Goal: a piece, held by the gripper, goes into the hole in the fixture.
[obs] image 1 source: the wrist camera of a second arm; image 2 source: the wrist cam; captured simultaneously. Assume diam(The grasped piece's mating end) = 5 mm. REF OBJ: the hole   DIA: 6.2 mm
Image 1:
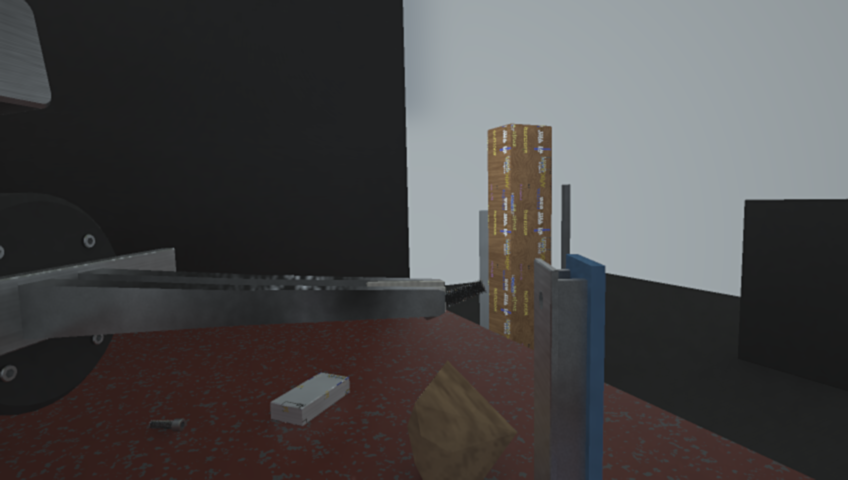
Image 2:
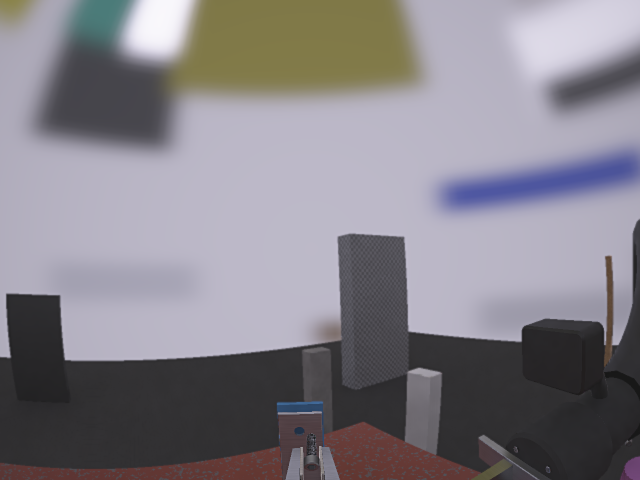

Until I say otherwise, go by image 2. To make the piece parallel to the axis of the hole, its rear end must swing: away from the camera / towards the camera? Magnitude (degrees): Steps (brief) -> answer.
Leading end at (311, 436)
20 mm back along its center line: (311, 465)
If it were straight, that would be at (312, 454)
The difference has a component of 12.1 px away from the camera
At about 1.67 px/mm, that's 12.1 / 1.67 = 7.2 mm
Its rear end leans asin(7.2 / 20) = 21° that way, so its leading end points towards the camera
=> 21° towards
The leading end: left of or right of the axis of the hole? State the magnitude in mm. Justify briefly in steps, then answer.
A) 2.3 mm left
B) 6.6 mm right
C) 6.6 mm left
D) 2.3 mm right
Leading end at (311, 436), hole at (299, 431)
Gap along the axis ≈ 19.0 mm
Pushed straight in, it lands at (310, 421)
Its miss has a component of 11.3 px right
Scale that way ≈ 1.72 px/mm
Offset = 11.3 / 1.72 = 6.6 mm
=> B
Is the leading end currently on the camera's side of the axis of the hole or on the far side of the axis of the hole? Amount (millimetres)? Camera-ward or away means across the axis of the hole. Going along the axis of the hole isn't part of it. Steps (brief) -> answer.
Image 2: leading end at (311, 436), hole at (299, 431)
Image 1: leading end at (483, 285), hole at (541, 300)
Let g be the gap along the axis, d the offset away from image 2's camera, and s the offset to the right in image 2
s ≈ 6.6 mm
In image 2 it looks 2.5 mm out along the axis: 0.45 g + 0.89 d - 0.03 s = 2.5
In image 1 it looks 17.0 mm out along the axis: 0.98 g + 0.05 d - 0.19 s = 17.0
Solving: g = 19.0 mm, d = -6.6 mm
=> 6.6 mm to the camera's side
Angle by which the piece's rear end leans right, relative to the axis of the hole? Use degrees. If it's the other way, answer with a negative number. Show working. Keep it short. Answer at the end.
Leading end at (311, 436)
20 mm back along its center line: (311, 465)
If it were straight, that would be at (312, 454)
The difference has a component of 0.8 px left
At about 2.13 px/mm, that's 0.8 / 2.13 = 0.4 mm
Its rear end leans asin(0.4 / 20) = 1° that way, so its leading end points right
=> -1
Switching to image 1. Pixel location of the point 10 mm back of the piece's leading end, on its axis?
(454, 296)
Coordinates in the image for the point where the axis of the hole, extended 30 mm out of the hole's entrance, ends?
(448, 300)
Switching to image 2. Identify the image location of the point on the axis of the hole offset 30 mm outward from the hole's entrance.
(298, 456)
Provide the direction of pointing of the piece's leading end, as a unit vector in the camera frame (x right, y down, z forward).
[0.00, -0.26, 0.96]
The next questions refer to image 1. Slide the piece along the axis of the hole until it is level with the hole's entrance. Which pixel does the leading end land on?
(545, 284)
